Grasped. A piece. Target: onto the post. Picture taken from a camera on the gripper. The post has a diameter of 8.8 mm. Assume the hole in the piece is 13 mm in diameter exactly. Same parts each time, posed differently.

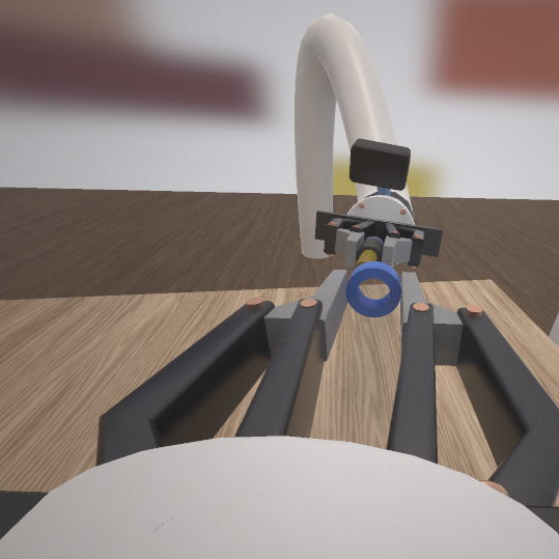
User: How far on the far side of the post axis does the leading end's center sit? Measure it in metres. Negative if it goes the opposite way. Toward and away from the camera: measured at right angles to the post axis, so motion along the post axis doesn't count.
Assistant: 0.0008
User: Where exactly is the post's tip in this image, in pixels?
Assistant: [363, 271]
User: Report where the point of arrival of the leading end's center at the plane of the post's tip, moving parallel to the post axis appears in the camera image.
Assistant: [376, 277]
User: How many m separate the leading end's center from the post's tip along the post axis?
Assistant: 0.0116 m

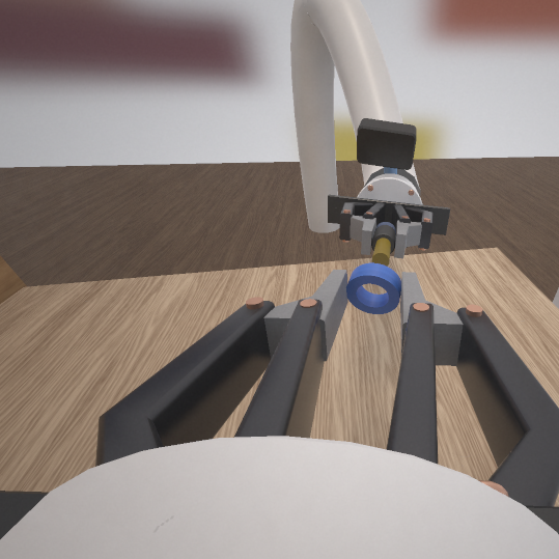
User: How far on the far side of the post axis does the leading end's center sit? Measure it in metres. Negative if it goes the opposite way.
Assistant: -0.0001
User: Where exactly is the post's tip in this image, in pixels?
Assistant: [380, 261]
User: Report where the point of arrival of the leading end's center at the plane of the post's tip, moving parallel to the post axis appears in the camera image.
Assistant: [380, 260]
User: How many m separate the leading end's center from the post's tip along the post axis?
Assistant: 0.0269 m

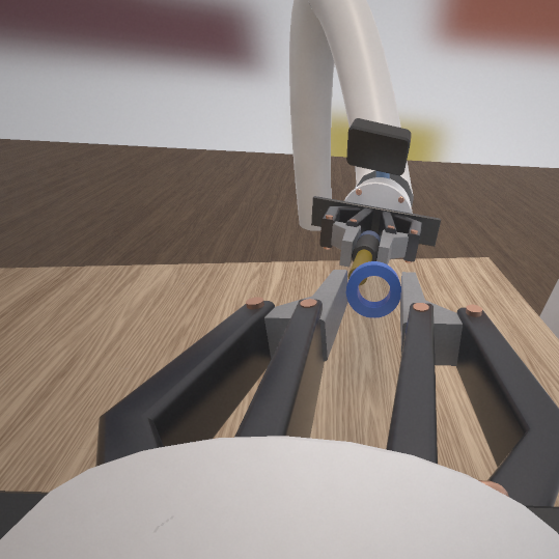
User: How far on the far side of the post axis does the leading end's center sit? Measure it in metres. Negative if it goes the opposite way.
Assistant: -0.0035
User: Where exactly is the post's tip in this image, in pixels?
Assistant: [357, 276]
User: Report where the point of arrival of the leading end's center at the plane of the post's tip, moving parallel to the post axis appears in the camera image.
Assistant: [376, 274]
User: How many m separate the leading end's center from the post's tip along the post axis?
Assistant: 0.0131 m

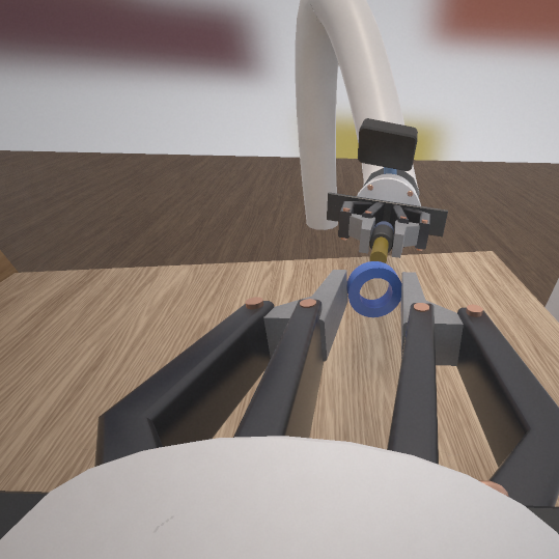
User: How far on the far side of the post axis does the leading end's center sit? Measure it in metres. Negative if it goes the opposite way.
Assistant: 0.0004
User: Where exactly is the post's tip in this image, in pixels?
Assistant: [378, 259]
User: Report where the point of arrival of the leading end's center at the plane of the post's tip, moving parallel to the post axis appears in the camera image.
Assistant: [378, 260]
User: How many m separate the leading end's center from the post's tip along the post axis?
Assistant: 0.0308 m

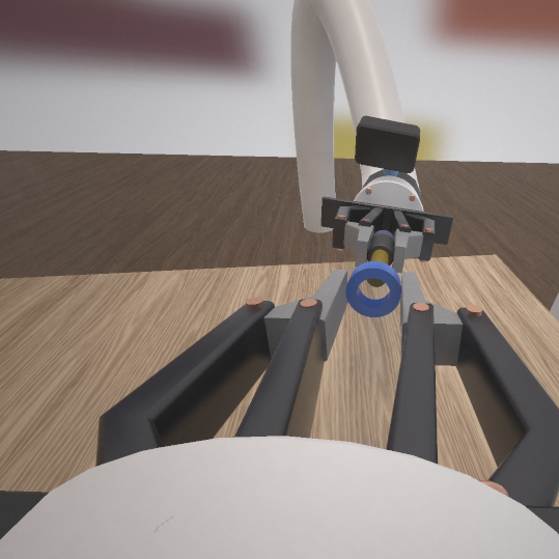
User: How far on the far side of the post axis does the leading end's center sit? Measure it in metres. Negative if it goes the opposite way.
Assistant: 0.0000
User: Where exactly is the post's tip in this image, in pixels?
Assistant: [376, 278]
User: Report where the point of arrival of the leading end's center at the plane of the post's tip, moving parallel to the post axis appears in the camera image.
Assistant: [376, 278]
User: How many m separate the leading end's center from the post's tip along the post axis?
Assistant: 0.0078 m
